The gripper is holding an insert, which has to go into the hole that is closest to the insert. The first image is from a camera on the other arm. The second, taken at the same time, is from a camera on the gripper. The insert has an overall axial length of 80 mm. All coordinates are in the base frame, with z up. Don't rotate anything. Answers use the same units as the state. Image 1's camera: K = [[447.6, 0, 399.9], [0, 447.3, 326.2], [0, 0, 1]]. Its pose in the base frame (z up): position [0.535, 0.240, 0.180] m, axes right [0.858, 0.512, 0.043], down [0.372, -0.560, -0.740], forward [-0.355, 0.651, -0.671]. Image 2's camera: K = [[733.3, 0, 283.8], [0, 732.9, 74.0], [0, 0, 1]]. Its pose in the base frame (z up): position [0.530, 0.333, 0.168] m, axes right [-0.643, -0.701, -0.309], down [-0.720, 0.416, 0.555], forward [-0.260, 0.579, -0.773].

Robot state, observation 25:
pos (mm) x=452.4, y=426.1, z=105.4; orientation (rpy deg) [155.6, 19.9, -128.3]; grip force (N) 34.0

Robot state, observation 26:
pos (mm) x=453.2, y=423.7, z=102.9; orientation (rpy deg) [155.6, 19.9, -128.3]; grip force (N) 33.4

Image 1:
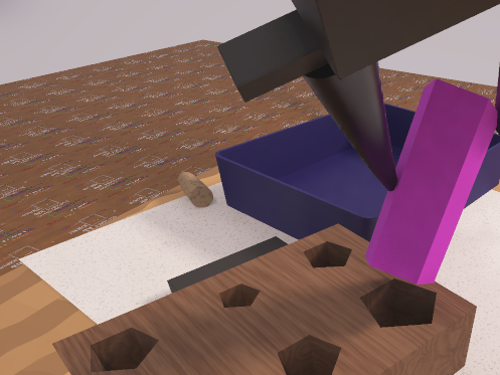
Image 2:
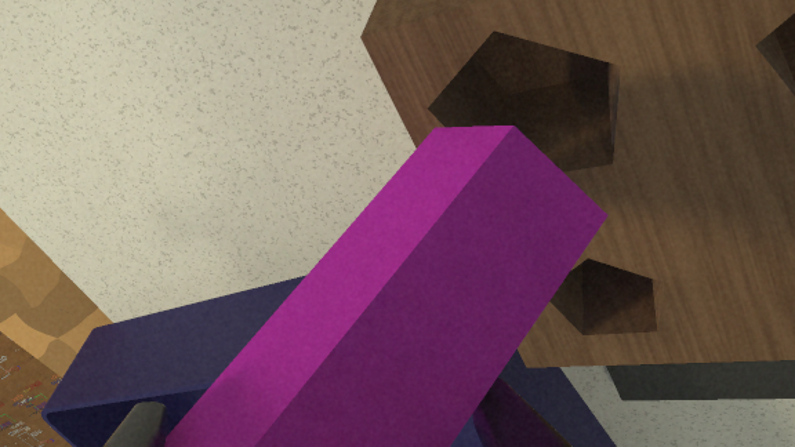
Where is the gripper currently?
x=453.2, y=423.7, z=102.9
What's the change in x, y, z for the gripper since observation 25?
x=0.8, y=-2.4, z=-2.5
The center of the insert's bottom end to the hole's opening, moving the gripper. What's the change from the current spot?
x=5.6, y=-5.5, z=-13.4
